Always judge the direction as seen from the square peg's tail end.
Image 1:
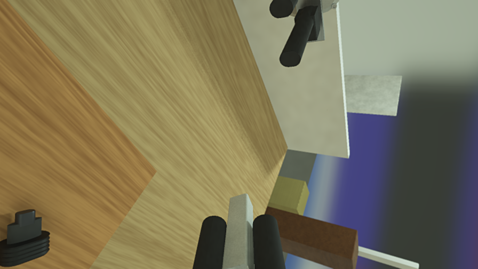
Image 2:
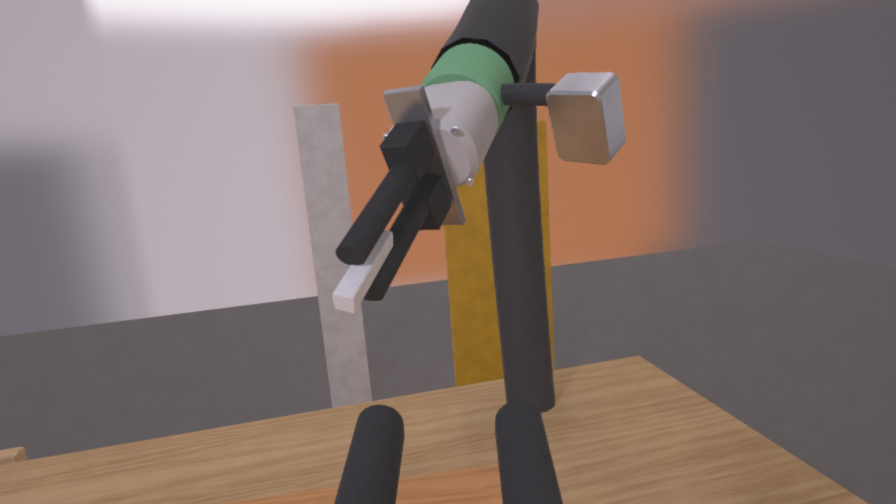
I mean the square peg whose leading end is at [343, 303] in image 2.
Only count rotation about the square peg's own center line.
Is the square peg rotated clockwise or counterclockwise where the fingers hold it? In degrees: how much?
18 degrees counterclockwise
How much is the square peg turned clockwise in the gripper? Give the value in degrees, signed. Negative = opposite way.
-18
